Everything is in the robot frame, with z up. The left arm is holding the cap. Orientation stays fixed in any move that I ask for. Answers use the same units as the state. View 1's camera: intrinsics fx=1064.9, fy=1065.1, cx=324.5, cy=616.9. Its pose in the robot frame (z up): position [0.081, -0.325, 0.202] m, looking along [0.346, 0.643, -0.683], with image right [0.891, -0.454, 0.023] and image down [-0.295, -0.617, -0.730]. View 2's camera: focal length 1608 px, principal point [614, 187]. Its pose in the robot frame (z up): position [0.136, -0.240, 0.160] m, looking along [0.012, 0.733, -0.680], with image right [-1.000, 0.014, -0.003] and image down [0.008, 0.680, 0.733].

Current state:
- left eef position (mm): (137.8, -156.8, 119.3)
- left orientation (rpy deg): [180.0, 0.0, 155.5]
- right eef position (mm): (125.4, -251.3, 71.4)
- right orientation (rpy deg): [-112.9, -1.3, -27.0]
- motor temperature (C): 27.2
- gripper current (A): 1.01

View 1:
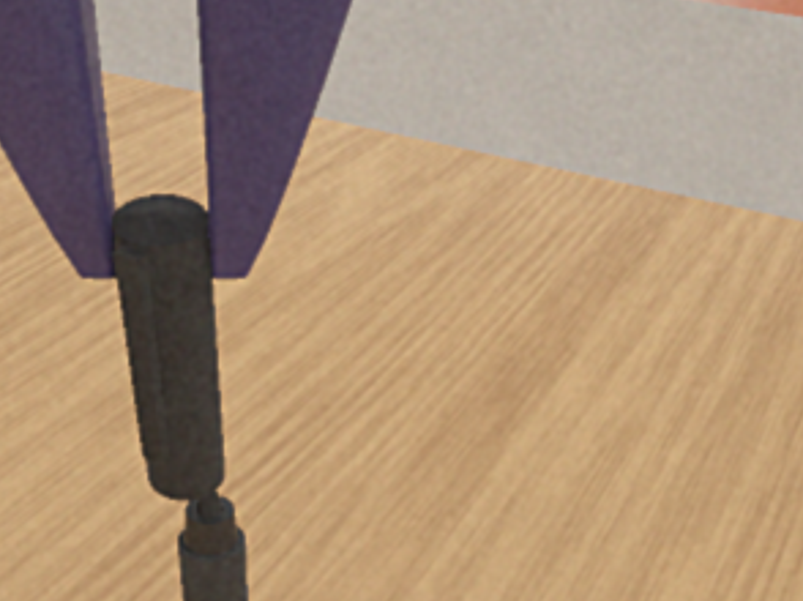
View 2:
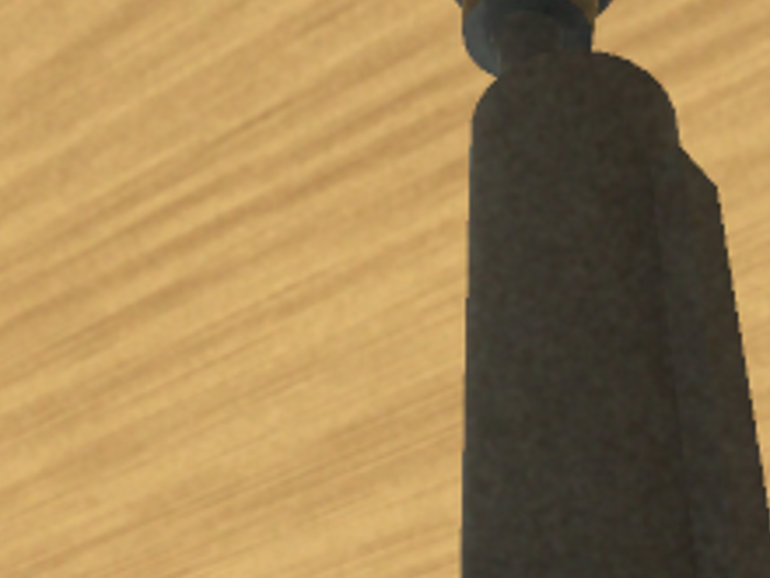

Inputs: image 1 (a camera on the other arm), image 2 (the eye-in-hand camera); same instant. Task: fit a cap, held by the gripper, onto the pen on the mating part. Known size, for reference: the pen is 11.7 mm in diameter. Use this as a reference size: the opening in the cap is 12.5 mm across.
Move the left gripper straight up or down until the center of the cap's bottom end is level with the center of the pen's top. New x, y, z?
(137.8, -156.8, 115.7)

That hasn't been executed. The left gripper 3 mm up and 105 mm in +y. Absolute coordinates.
(137.8, -51.8, 122.3)
